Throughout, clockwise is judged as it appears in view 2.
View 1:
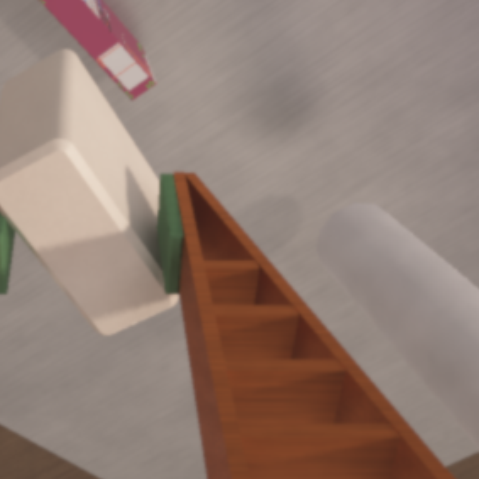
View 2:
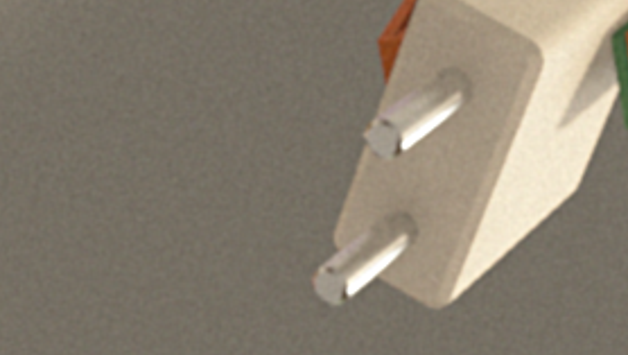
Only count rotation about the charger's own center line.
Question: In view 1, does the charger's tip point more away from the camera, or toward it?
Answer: away
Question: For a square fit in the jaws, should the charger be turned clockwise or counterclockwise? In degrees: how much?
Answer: 31° counterclockwise
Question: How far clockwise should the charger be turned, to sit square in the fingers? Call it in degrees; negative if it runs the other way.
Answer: -31
